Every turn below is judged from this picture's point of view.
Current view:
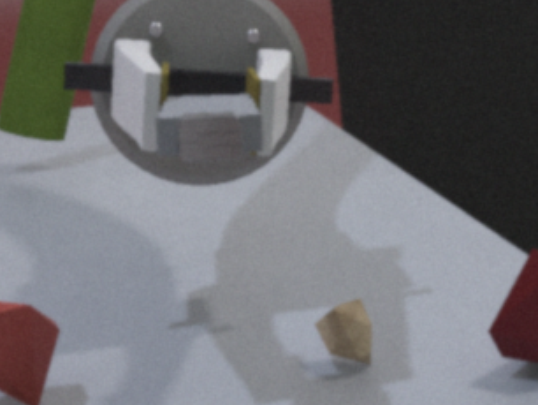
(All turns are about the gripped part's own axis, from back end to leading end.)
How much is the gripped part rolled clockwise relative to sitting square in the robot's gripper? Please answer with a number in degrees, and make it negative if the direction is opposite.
-5.3
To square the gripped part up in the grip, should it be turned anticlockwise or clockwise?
Clockwise
